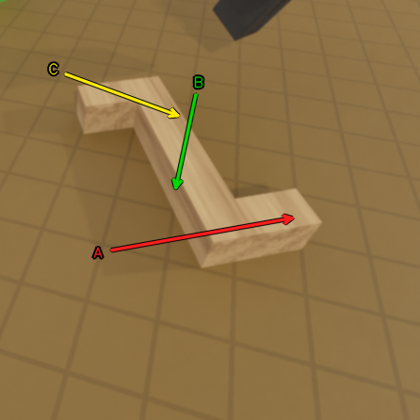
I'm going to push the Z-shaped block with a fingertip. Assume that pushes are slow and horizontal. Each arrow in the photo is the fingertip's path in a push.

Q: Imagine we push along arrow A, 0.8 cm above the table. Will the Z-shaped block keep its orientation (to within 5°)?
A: No

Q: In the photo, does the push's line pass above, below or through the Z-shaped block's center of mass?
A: Below it

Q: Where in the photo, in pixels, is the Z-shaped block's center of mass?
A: [176, 157]

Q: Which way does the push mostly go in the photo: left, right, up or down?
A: right

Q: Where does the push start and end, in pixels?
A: From [111, 250] to [291, 218]
